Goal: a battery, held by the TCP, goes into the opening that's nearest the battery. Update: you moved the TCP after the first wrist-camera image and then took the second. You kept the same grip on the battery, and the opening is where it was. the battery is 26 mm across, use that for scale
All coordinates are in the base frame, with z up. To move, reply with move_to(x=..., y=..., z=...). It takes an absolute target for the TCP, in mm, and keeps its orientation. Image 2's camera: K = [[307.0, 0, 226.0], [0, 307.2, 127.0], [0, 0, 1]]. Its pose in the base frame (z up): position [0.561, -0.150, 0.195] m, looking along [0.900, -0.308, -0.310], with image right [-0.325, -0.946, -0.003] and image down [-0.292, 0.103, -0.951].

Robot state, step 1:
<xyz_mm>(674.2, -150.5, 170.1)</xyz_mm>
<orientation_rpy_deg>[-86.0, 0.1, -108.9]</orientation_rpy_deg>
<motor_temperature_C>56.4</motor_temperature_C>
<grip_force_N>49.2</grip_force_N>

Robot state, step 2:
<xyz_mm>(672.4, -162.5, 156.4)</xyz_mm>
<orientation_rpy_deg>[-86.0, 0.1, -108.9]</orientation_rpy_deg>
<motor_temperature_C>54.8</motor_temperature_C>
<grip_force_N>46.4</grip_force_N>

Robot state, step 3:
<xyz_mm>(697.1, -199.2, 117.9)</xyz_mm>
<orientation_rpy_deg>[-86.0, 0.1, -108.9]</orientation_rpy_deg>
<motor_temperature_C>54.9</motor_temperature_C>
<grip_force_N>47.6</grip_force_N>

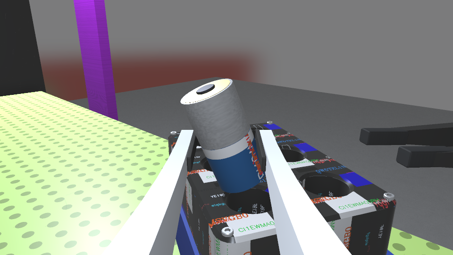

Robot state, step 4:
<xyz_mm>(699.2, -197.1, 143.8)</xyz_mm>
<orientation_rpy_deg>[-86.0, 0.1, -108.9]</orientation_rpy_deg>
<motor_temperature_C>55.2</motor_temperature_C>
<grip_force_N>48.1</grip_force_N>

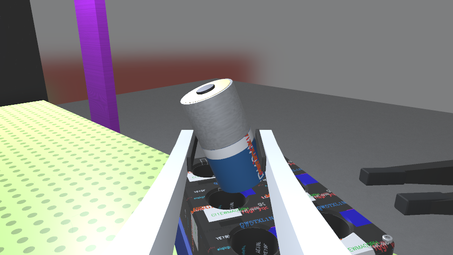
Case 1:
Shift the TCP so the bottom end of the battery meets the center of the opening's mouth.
move_to(x=696.6, y=-203.8, z=104.9)
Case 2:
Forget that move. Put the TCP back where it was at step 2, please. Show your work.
Now at (699.2, -197.1, 143.8)
Move by (-26.8, 34.6, 12.6)
x: 699.2 - 26.8 = 672.4
y: -197.1 + 34.6 = -162.5
z: 143.8 + 12.6 = 156.4
Answer: move_to(x=672.4, y=-162.5, z=156.4)
